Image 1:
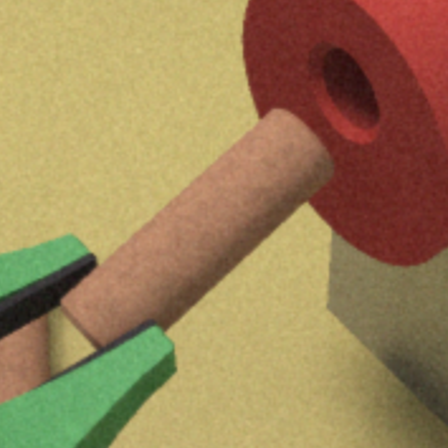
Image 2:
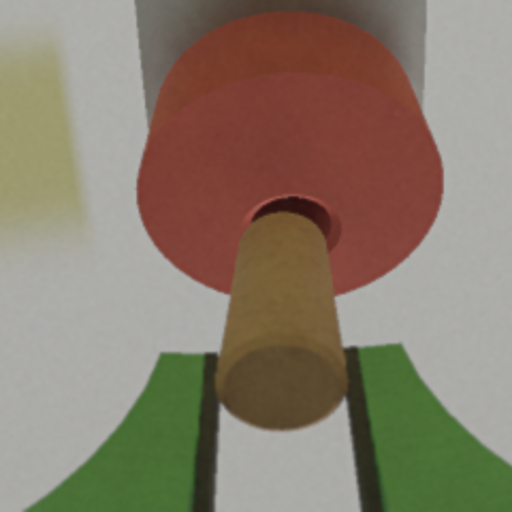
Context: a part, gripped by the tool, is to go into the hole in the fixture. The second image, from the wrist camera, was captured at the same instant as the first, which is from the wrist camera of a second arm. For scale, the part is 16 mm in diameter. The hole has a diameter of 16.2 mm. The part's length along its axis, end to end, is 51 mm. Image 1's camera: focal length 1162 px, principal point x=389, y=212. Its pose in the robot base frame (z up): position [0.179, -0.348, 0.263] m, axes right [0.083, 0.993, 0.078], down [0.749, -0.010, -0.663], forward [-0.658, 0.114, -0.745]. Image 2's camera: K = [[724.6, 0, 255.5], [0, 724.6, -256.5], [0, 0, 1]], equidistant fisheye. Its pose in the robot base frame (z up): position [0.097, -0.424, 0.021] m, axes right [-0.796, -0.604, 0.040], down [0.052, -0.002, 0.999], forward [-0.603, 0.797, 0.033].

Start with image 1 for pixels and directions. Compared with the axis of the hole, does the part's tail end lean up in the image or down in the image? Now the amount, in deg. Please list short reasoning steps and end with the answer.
Leading end at x=307, y=138
50 mm back along its center line: x=93, y=334
If it were straight, that would be at x=59, y=276
The difference has a component of 70.6 px down in the image
At about 6.16 px/mm, that's 70.6 / 6.16 = 11.5 mm
Its tail end leans asin(11.5 / 50) = 13° that way, so its leading end points up in the image
Final answer: Down, 13°
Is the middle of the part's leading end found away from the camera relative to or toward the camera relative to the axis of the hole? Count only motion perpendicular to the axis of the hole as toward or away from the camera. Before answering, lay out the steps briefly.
Image 1: leading end at x=307, y=138, hole at x=343, y=93
Image 2: leading end at x=282, y=248, hole at x=291, y=232
Let g be the gap along the axis, d the offset away from image 1's camera, and s the offset downward in image 1
s ≈ 4.0 mm
In image 1 it looks 9.4 mm out along the axis: 0.86 g + 0.5 d - 0.01 s = 9.4
In image 2 it looks 3.2 mm out along the axis: 0.65 g - 0.58 d - 0.48 s = 3.2
Solving: g = 9.8 mm, d = 2.1 mm
Final answer: Away
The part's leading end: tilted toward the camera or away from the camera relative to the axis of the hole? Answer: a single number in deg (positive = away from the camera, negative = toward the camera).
-15
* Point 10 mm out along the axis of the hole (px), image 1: x=299, y=117
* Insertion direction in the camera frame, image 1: [0.74, -0.46, 0.49]
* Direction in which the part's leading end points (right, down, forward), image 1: [0.71, -0.67, 0.21]
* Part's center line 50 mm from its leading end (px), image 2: x=281, y=385
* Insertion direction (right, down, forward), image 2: [0.00, -0.03, 1.00]
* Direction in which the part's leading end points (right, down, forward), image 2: [0.04, 0.31, 0.95]
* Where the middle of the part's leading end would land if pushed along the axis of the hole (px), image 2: x=281, y=217
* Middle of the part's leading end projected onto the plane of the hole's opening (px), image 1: x=348, y=115
